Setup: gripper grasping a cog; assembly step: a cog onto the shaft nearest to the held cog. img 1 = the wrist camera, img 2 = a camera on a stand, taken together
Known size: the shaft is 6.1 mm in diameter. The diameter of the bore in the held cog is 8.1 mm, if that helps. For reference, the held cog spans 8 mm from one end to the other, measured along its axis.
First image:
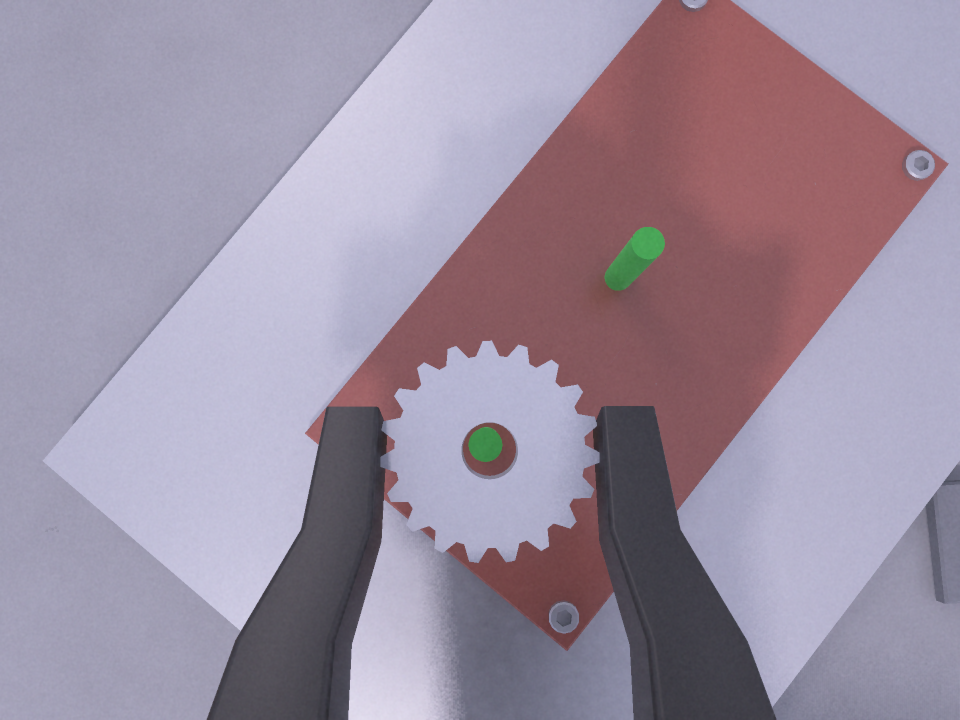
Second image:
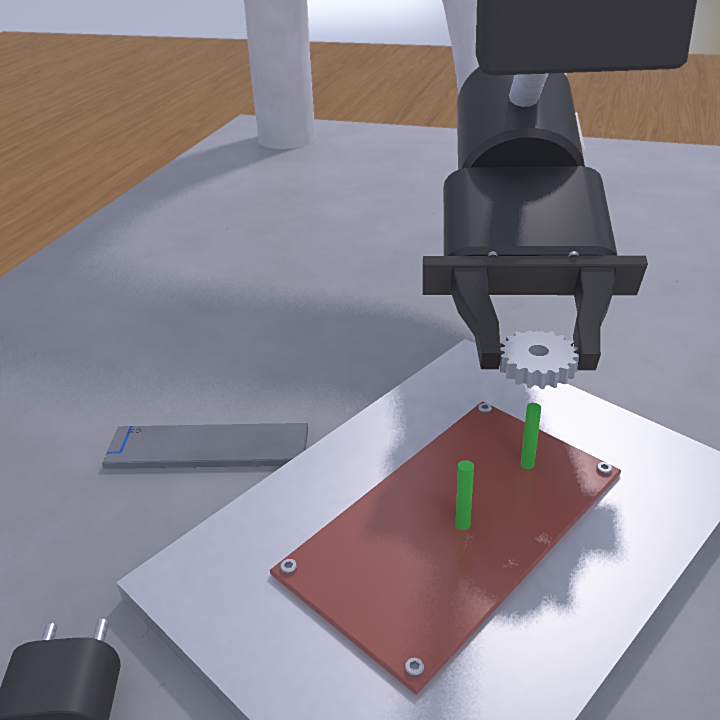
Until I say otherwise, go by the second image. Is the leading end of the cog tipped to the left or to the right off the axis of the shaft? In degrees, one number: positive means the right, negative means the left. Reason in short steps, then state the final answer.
Leading end at (537, 365)
10 mm back along its center line: (539, 345)
If it were straight, that would be at (539, 345)
The difference has a component of 0.1 px to the left
At about 2.56 px/mm, that's 0.1 / 2.56 = 0.0 mm
Its back end leans asin(0.0 / 10) = 0° that way
=> 0

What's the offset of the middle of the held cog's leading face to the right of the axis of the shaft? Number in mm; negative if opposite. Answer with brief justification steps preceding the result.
Leading end at (537, 365), shaft at (534, 407)
Gap along the axis ≈ 21.7 mm
Pushed straight on, it lands at (532, 407)
Its miss has a component of 1.8 px to the left
Scale that way ≈ 2.42 px/mm
Offset = 1.8 / 2.42 = 0.7 mm
=> -0.7
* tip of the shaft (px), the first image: (485, 444)
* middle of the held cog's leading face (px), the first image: (489, 449)
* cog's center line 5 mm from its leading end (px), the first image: (489, 450)
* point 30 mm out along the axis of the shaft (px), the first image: (484, 450)
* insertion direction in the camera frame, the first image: [0.01, 0.08, 1.00]
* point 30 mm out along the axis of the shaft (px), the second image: (540, 348)
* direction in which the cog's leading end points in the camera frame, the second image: [0.05, 0.81, 0.58]
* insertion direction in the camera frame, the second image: [0.04, 0.82, 0.58]
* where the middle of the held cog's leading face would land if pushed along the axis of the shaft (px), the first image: (489, 445)
